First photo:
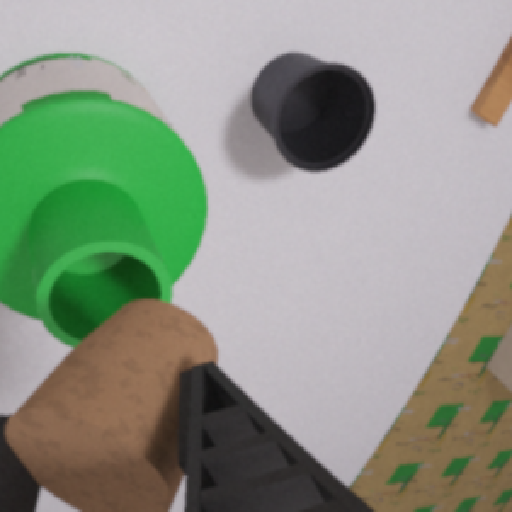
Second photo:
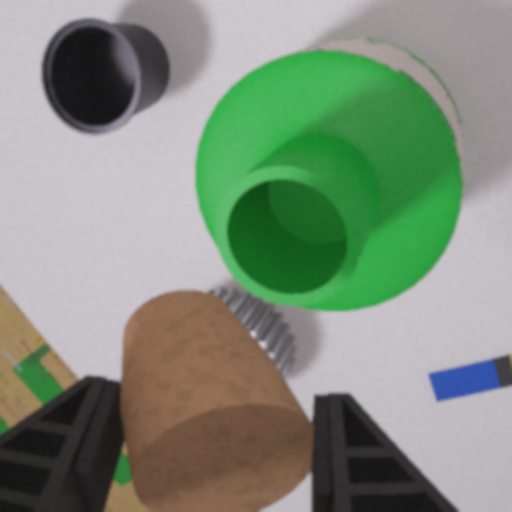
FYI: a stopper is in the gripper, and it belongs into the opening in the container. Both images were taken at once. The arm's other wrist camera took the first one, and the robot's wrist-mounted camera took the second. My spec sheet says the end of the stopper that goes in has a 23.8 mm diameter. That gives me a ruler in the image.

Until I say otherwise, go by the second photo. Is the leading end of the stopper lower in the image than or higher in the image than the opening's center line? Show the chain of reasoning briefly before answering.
Leading end at [179, 335], opening at [285, 238]
Gap along the axis ≈ 29.6 mm
Pushed straight in, it lands at [238, 267]
Its miss has a component of 34.3 px down in the image
Scale that way ≈ 4.64 px/mm
Offset = 34.3 / 4.64 = 7.4 mm
Final answer: Lower
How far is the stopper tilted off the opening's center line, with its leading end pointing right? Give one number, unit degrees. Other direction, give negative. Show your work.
Leading end at [179, 335]
20 mm back along its center line: [210, 422]
If it were straight, that would be at [123, 398]
The difference has a component of 75.8 px right
At about 6.77 px/mm, that's 75.8 / 6.77 = 11.2 mm
Its back end leans asin(11.2 / 20) = 34° that way, so its leading end points left
Final answer: -34
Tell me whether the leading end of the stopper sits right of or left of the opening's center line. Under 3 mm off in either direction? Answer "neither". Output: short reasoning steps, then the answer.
Leading end at [179, 335], opening at [285, 238]
Gap along the axis ≈ 29.6 mm
Pushed straight in, it lands at [238, 267]
Its miss has a component of 48.1 px left
Scale that way ≈ 4.91 px/mm
Offset = 48.1 / 4.91 = 9.8 mm
Final answer: Left
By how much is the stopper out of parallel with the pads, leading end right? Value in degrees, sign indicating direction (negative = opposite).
-21
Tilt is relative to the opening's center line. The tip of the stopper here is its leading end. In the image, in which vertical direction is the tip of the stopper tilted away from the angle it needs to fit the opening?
Up
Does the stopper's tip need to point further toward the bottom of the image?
Yes
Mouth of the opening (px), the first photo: [105, 300]
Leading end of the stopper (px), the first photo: [165, 343]
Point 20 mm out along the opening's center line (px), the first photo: [123, 360]
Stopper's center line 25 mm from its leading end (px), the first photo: [98, 451]
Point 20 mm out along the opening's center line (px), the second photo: [254, 279]
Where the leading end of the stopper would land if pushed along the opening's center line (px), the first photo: [129, 253]
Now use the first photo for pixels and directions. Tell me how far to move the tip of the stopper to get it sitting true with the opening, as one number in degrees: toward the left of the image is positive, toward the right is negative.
36°
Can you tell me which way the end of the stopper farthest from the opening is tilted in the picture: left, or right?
Left
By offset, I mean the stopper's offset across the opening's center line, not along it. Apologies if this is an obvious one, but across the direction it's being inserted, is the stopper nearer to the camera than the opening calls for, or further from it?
nearer
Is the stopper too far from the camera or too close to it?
Too close to the camera, by 9.4 mm.
